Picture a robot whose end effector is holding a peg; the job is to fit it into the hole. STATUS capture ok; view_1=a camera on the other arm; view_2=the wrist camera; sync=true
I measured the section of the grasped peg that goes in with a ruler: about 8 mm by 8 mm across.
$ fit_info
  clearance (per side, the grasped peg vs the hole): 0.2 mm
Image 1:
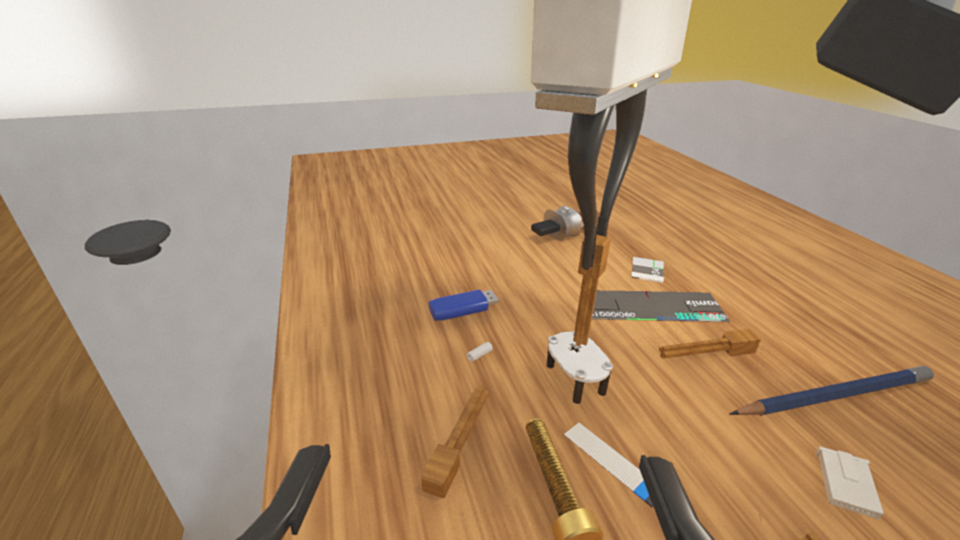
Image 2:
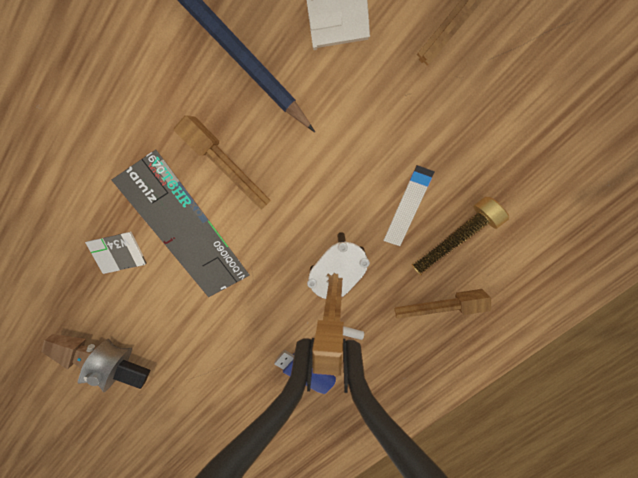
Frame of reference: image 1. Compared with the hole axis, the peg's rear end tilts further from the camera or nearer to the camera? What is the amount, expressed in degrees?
further, 5 degrees
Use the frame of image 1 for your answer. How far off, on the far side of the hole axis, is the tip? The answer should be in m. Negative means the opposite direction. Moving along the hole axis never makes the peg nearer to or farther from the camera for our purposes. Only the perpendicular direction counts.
-0.0031
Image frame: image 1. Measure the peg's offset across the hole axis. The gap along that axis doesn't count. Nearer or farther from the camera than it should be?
nearer
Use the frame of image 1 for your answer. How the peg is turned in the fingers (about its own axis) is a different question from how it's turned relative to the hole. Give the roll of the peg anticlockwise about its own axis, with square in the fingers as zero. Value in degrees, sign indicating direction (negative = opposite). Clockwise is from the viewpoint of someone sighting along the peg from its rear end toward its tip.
0
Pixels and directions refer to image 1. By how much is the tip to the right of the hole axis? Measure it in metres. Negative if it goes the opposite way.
0.0025
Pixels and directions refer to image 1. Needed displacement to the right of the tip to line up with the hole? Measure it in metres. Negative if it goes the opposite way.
-0.0025
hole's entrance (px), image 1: (574, 347)
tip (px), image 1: (580, 342)
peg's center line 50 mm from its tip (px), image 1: (592, 263)
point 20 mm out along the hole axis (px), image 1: (578, 320)
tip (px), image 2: (336, 279)
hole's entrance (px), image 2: (331, 278)
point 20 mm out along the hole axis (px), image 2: (332, 296)
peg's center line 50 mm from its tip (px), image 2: (329, 339)
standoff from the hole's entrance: 0.0071 m
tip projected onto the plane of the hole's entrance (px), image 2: (335, 273)
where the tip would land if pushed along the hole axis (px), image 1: (578, 352)
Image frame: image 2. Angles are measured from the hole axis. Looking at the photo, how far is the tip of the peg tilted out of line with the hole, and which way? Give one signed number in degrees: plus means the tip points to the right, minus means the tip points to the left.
5°
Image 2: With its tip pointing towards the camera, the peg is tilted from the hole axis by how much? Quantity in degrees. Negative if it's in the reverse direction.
1
